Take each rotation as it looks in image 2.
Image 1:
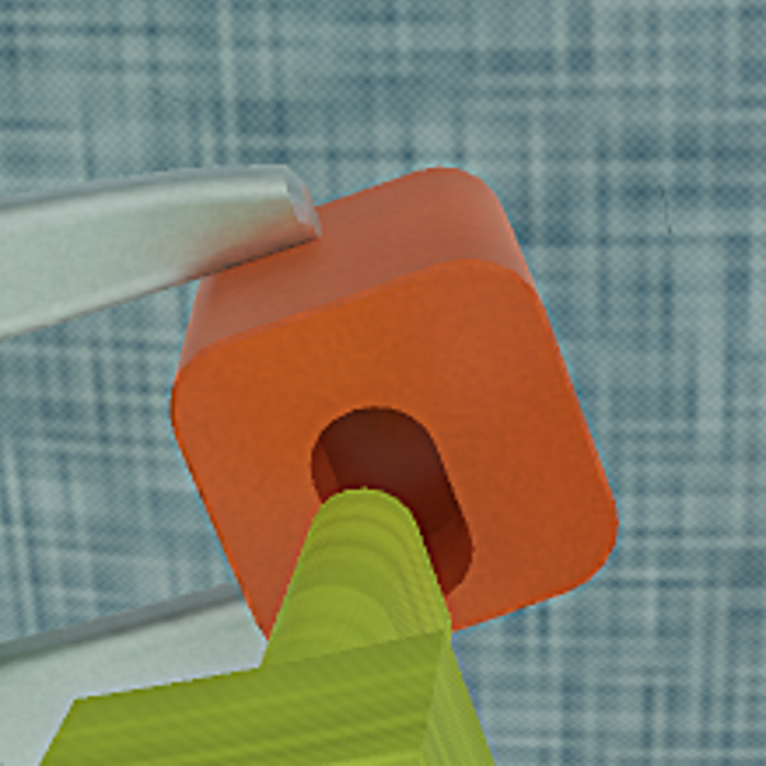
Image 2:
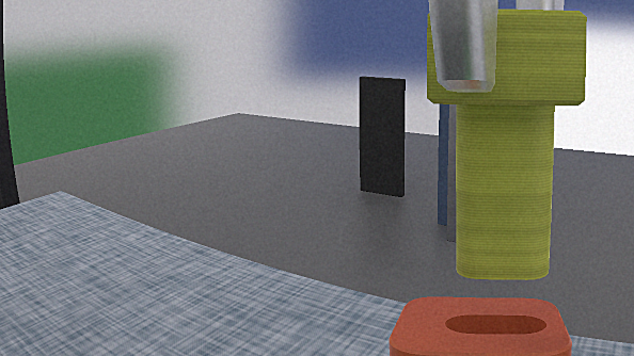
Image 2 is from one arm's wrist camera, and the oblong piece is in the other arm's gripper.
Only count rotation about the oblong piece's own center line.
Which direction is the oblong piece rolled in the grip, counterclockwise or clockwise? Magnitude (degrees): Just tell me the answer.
20° counterclockwise
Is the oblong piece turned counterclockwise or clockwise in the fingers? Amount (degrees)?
20° counterclockwise
